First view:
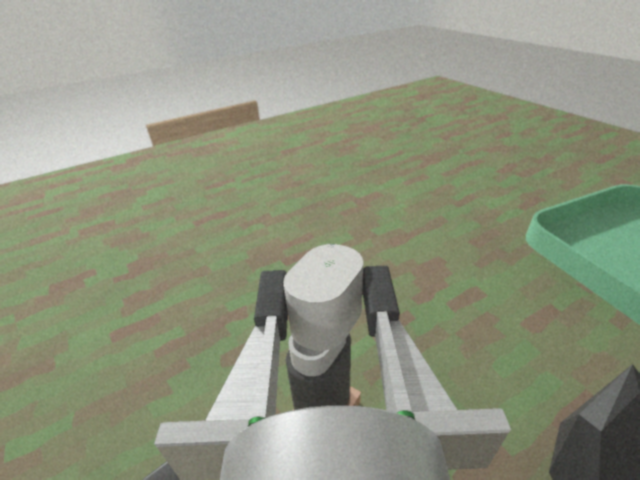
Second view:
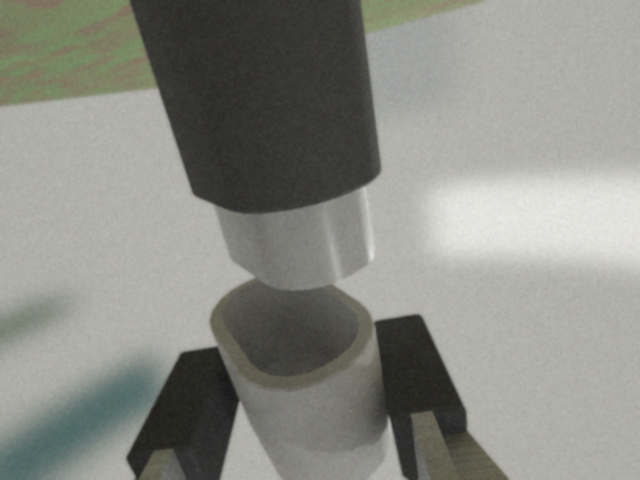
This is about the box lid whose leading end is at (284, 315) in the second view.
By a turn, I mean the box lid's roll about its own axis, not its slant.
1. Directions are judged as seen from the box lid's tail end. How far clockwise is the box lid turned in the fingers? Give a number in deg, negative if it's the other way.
32
